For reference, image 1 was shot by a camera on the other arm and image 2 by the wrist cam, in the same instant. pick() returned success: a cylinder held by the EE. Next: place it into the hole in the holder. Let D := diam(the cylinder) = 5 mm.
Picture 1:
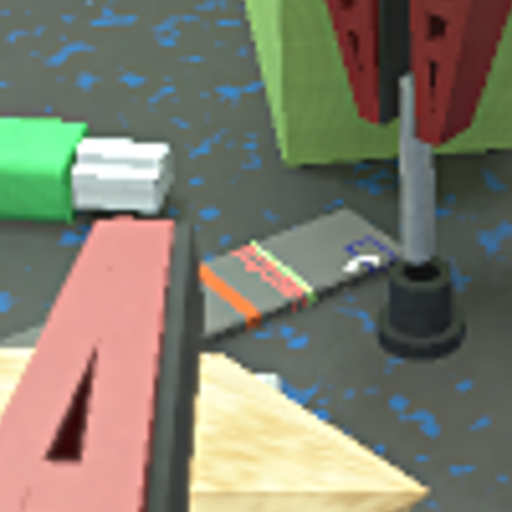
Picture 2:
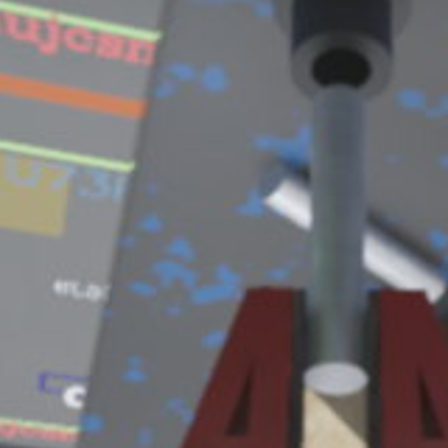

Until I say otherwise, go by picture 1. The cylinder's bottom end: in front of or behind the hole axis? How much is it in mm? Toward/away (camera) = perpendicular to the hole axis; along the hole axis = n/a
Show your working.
Picture 1: tip at (417, 253), hole at (421, 272)
Picture 2: tip at (339, 103), hole at (341, 70)
Let g be the gap along the axis, d the offset away from picture 1's camera, and s the offset to the right in picture 1
s ≈ -0.5 mm
In picture 1 it looks 2.8 mm out along the axis: 0.84 g + 0.55 d = 2.8
In picture 2 it looks 3.1 mm out along the axis: 0.7 g - 0.57 d - 0.43 s = 3.1
Solving: g = 3.7 mm, d = -0.5 mm
So: 0.5 mm in front
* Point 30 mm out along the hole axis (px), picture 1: (422, 102)
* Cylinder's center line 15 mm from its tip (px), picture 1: (417, 170)
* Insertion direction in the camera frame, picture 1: [-0.01, 0.84, 0.54]
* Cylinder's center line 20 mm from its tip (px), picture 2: (336, 276)
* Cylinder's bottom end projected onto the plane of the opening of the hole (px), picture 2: (339, 75)
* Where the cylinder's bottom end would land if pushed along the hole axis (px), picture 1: (417, 273)
